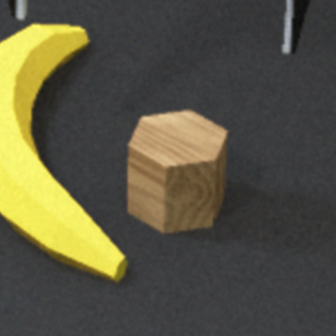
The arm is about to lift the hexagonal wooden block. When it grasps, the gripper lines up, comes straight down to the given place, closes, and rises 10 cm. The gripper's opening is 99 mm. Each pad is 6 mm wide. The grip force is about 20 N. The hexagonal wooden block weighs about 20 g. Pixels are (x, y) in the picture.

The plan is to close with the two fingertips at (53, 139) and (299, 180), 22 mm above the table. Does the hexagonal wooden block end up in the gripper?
Yes.
